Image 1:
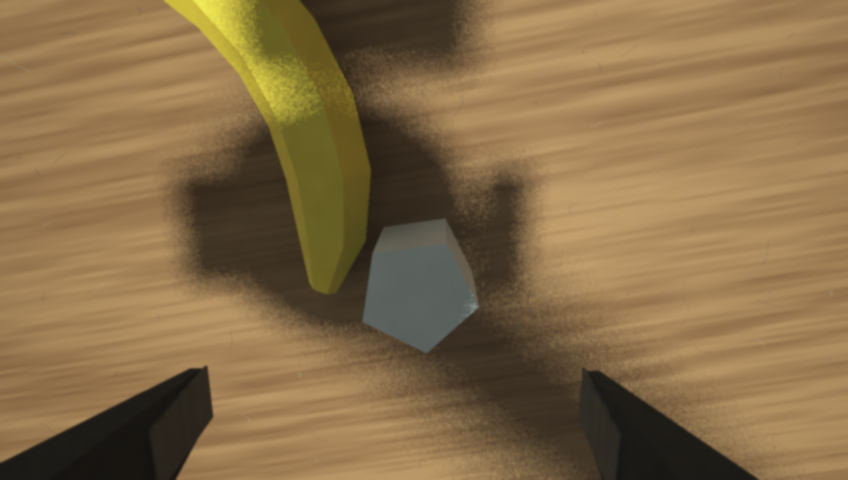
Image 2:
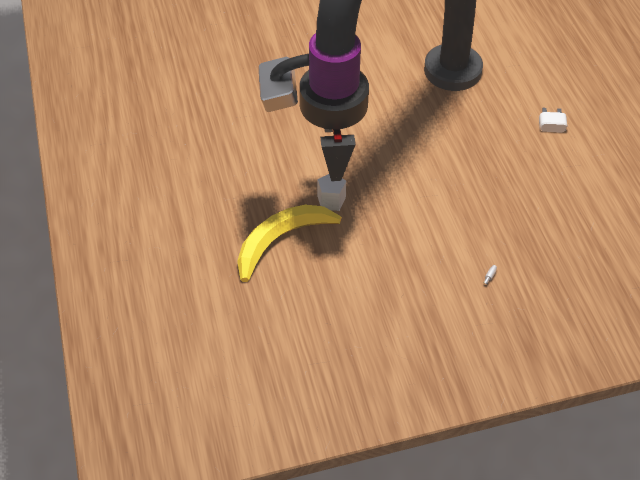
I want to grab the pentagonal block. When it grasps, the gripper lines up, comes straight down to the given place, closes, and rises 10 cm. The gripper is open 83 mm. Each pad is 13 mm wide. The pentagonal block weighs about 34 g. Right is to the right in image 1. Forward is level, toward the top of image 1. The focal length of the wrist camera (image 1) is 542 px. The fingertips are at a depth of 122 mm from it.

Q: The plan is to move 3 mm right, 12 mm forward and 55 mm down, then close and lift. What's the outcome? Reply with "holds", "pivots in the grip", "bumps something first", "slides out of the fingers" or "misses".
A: misses
